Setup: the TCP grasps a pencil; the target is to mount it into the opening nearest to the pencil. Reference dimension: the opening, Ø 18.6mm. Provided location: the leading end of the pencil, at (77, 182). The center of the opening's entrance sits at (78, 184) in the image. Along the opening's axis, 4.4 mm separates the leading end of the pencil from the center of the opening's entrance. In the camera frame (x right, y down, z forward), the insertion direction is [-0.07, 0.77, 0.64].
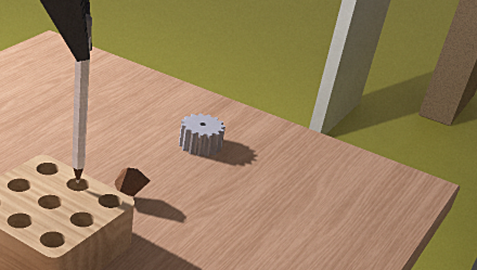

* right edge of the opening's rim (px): (89, 184)
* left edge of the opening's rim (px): (66, 183)
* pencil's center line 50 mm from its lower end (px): (79, 128)
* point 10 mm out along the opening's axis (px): (78, 173)
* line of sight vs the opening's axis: 56°
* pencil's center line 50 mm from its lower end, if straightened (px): (79, 126)
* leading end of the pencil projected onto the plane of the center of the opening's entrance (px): (77, 187)
